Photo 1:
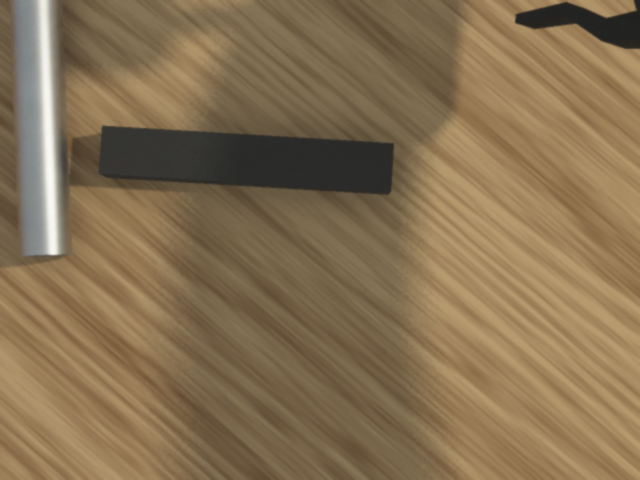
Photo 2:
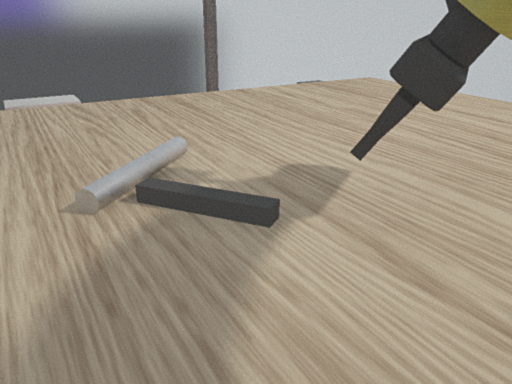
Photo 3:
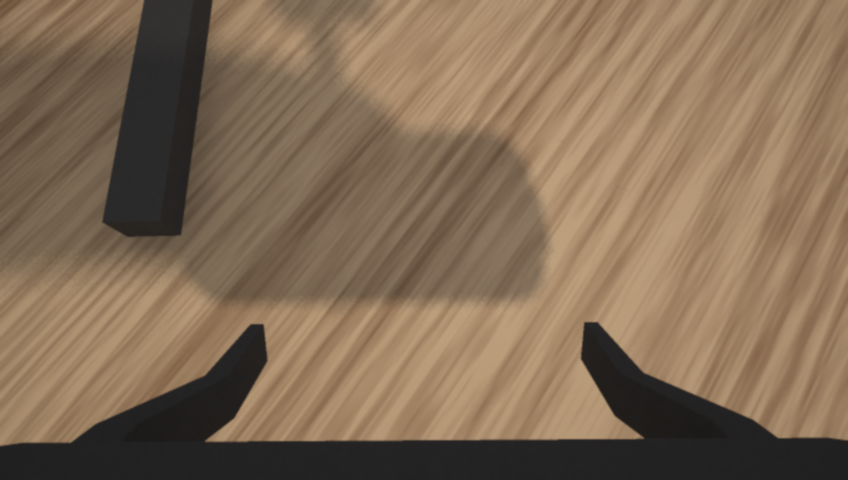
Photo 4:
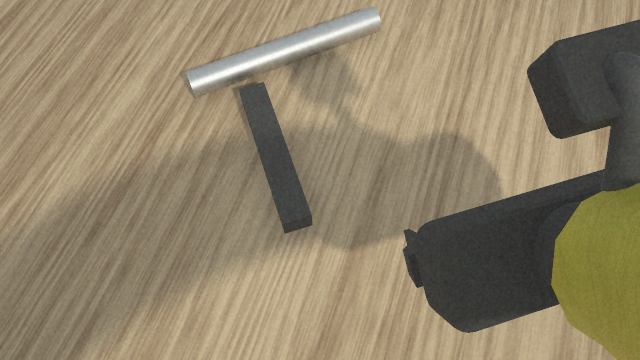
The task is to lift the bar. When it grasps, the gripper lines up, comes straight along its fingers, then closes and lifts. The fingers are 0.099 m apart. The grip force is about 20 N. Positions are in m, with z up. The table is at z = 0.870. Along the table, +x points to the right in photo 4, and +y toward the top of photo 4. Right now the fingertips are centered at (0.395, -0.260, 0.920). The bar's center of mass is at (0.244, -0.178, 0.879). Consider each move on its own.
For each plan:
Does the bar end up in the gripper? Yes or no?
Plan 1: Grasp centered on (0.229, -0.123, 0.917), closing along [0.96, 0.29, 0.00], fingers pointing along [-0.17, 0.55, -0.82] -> No
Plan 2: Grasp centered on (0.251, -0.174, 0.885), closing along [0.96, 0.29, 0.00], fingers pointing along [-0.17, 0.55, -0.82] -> Yes
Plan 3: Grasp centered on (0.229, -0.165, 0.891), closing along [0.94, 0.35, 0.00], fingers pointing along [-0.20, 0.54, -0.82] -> Yes
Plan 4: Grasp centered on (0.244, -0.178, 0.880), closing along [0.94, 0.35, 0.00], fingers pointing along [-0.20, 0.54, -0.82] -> Yes
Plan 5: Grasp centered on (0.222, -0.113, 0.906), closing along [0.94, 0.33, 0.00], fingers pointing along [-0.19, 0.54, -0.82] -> No
